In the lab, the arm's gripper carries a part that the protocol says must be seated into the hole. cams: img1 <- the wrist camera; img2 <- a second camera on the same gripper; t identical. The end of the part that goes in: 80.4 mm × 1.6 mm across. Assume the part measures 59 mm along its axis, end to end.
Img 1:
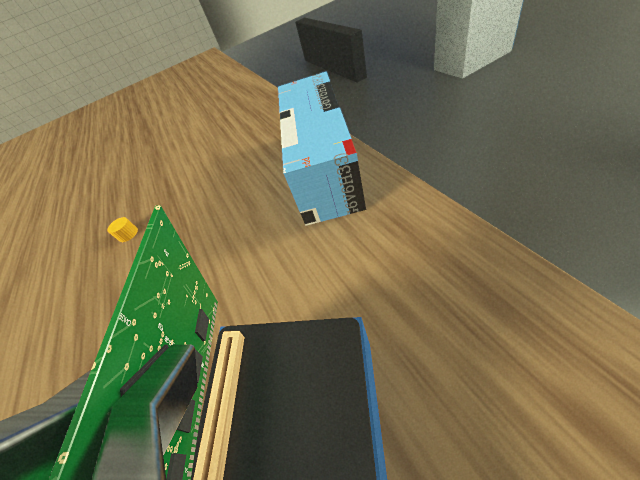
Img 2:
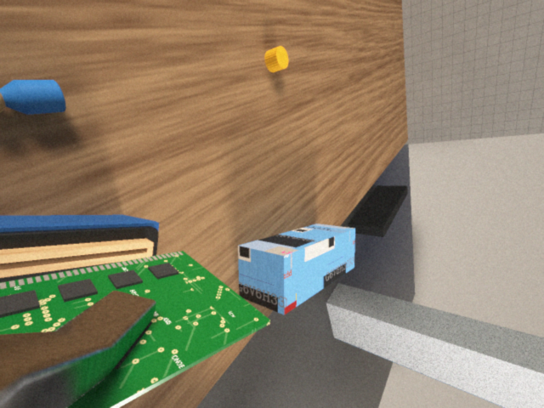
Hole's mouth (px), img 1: (210, 446)
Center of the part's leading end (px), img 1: (199, 407)
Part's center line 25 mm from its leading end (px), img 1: (171, 391)
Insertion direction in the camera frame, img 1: [0.12, 0.64, 0.76]
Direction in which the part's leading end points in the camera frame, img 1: [0.00, 0.63, 0.78]
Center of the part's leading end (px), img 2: (81, 270)
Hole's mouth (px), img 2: (37, 262)
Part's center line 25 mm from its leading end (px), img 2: (103, 306)
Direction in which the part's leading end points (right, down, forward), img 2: [-0.72, -0.30, 0.62]
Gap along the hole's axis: 14 mm
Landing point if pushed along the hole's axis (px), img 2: (70, 258)
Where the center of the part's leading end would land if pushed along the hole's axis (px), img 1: (215, 414)
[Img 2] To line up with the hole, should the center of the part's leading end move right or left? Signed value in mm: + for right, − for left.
-10
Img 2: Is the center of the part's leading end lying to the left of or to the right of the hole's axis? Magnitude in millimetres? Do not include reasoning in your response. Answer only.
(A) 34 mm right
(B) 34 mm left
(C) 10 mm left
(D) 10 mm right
D
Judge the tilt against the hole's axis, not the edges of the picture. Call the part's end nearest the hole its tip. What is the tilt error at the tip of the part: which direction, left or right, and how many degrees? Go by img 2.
Right, 3°
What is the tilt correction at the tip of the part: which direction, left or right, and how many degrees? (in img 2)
Left, 3°
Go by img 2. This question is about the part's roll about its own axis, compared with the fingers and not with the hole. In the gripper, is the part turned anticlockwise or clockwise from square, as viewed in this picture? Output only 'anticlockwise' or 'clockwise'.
anticlockwise
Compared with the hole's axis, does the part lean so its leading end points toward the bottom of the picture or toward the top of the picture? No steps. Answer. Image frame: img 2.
Up
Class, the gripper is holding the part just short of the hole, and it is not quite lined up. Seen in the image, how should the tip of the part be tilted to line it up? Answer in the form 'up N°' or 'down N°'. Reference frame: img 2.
down 6°
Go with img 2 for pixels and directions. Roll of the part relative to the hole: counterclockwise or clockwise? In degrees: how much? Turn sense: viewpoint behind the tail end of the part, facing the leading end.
3° counterclockwise
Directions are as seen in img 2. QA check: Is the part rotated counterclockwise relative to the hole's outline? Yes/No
Yes
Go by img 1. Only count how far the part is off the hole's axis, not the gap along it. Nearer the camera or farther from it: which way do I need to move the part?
Nearer the camera.
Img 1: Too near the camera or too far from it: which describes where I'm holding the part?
Too far from it.
